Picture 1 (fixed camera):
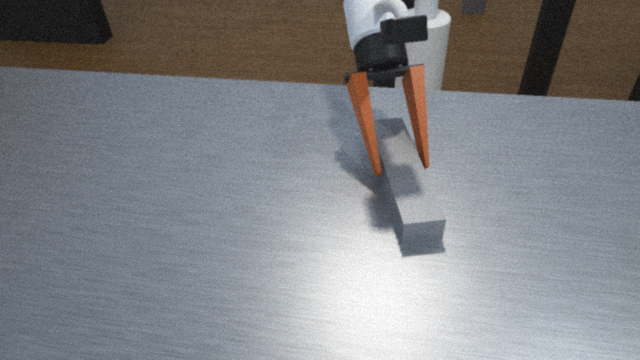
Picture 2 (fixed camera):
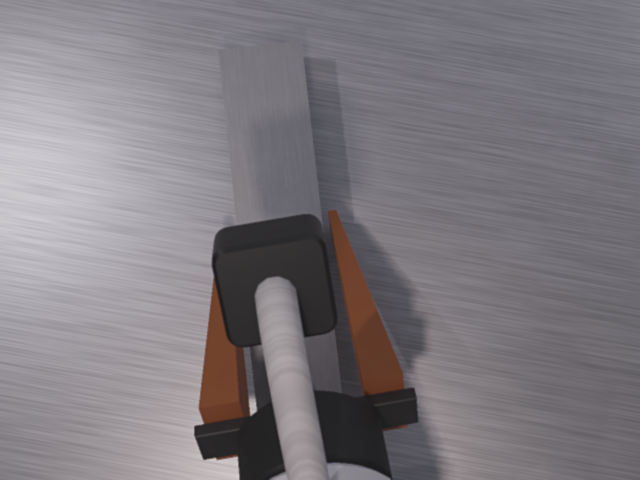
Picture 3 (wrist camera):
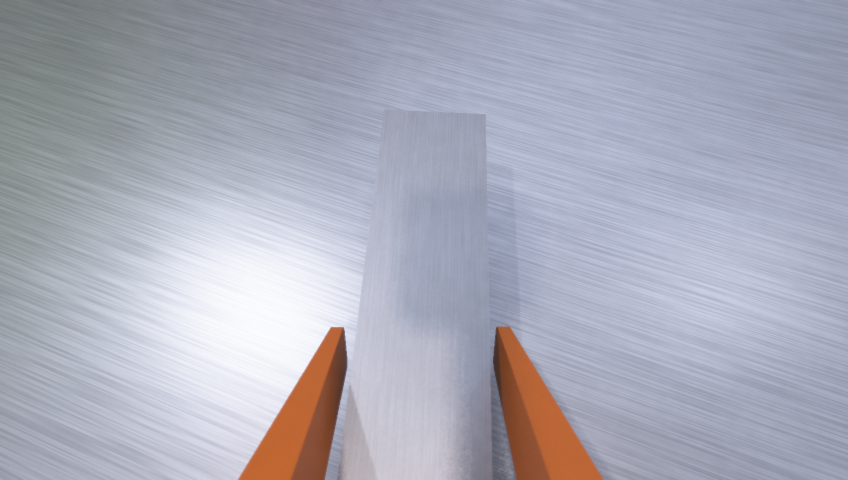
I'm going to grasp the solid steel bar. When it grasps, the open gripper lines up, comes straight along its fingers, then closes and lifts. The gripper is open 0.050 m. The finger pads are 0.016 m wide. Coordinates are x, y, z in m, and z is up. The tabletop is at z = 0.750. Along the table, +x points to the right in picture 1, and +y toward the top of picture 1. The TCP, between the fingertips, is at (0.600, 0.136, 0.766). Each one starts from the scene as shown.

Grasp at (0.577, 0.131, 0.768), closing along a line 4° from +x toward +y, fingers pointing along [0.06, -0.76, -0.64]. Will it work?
No

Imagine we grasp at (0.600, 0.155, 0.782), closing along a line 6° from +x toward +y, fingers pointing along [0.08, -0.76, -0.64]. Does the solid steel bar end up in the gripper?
No.

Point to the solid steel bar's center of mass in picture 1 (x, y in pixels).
(401, 173)

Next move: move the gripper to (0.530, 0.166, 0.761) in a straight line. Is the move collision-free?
No

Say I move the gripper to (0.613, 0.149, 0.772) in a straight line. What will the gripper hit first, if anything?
The solid steel bar
